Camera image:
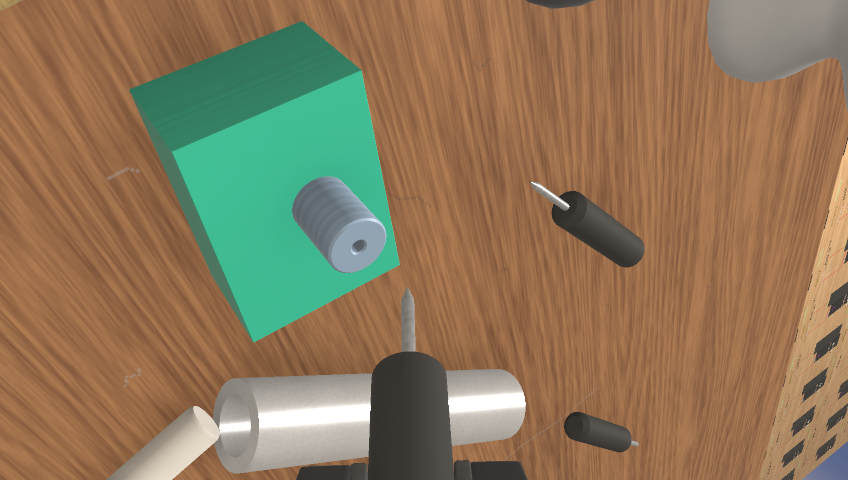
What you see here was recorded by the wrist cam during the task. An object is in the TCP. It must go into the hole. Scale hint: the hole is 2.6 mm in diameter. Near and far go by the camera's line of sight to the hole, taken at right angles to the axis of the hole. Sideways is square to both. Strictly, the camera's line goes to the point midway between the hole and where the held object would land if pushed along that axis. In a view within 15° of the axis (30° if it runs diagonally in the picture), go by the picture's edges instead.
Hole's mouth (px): [358, 247]
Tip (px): [407, 288]
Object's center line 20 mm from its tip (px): [408, 371]
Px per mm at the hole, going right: 5.8
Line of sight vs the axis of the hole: 47°
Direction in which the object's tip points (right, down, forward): [-0.03, -0.57, 0.82]
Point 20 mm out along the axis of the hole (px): [420, 317]
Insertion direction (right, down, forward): [-0.53, -0.54, 0.65]
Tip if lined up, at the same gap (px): [385, 278]
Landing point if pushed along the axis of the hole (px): [380, 258]

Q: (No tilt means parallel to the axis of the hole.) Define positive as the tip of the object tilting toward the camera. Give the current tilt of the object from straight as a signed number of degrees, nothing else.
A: -20

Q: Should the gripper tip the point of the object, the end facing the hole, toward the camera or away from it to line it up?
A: Toward the camera

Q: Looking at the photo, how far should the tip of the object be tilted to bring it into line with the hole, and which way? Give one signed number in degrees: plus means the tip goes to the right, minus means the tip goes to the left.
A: -24°

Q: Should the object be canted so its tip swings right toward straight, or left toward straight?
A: Left

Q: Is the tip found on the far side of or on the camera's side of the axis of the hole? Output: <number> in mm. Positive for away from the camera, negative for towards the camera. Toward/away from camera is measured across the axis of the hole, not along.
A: 5.8

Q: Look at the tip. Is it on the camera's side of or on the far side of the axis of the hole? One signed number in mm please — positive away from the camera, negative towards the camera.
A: 5.8
